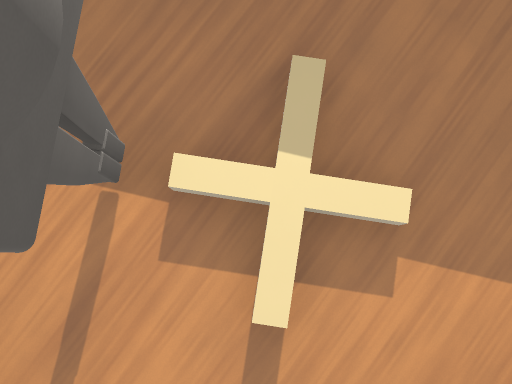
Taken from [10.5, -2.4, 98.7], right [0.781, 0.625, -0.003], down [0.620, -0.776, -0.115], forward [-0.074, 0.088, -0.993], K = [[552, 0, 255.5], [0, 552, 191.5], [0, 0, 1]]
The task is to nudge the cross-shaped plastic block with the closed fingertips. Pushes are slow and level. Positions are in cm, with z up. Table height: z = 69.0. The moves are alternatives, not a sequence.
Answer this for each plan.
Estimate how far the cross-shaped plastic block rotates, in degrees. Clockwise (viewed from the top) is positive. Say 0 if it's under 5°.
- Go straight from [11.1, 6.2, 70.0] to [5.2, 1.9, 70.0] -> -37
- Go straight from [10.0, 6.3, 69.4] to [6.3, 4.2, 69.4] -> -22
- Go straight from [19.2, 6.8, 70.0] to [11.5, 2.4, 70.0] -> 0
